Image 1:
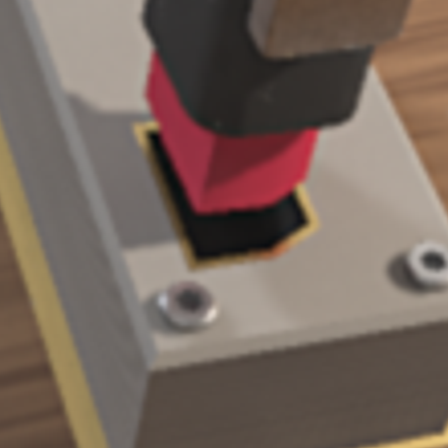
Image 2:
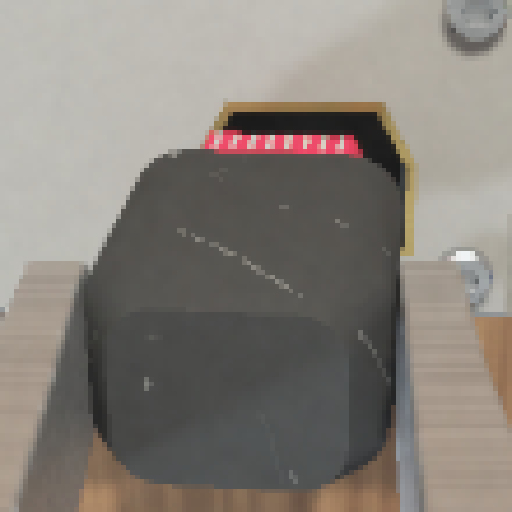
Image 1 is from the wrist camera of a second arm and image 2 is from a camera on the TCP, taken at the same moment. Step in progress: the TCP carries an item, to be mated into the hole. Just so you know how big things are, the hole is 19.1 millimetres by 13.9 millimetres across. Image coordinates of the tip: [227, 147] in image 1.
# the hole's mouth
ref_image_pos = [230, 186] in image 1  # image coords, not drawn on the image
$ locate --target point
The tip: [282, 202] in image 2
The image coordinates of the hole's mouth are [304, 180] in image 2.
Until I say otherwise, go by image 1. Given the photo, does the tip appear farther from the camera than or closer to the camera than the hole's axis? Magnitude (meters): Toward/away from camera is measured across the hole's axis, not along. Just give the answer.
0.0016 m farther

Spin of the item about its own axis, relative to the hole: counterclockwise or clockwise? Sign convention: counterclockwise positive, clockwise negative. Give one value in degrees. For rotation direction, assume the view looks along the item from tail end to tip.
+1

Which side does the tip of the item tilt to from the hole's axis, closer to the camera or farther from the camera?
closer

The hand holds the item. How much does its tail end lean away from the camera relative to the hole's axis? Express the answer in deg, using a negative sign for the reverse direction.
+6

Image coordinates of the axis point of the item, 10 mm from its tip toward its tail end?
[244, 76]

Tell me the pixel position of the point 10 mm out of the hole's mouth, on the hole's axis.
[244, 122]

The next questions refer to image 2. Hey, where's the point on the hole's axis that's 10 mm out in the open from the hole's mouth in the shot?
[303, 227]

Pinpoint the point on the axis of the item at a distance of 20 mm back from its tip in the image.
[256, 295]

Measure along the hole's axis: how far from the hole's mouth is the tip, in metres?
0.0041 m

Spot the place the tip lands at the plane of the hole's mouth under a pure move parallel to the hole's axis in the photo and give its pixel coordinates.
[283, 183]

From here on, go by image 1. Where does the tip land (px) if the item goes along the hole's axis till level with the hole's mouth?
[221, 173]

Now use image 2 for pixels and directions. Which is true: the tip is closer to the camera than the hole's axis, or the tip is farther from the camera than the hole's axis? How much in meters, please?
0.0004 m farther

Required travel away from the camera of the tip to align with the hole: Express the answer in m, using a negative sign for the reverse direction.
-0.0004
